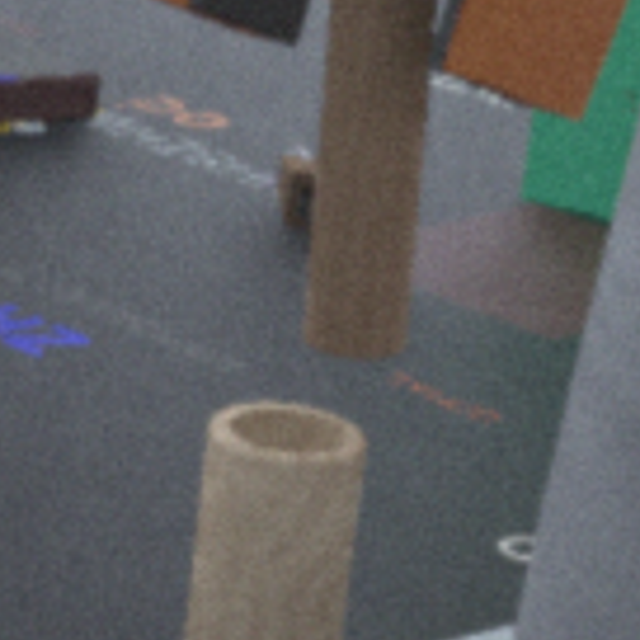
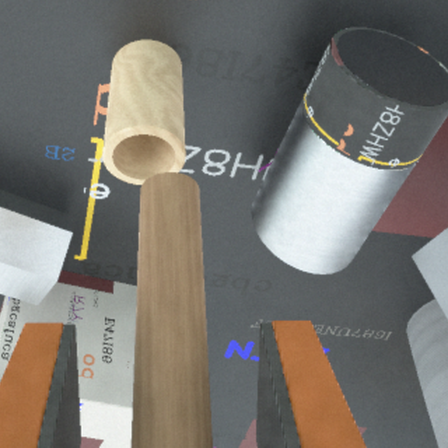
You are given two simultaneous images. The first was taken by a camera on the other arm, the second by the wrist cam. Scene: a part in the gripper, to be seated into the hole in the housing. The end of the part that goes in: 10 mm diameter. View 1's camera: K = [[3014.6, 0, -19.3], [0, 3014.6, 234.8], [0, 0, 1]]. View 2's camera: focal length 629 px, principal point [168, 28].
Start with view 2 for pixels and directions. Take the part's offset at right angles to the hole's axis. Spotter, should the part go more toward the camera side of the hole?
No
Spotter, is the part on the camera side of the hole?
Yes
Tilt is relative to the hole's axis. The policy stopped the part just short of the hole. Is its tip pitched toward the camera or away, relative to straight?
Its tip is pitched toward the camera.
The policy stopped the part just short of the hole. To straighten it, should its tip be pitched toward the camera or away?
Its tip should be pitched away from the camera.
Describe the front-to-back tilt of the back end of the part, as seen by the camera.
Leaning away from the camera
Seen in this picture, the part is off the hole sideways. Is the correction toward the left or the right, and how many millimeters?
Toward the left, 5 mm
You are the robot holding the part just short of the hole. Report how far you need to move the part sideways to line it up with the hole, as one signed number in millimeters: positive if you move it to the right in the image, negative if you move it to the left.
-5 mm
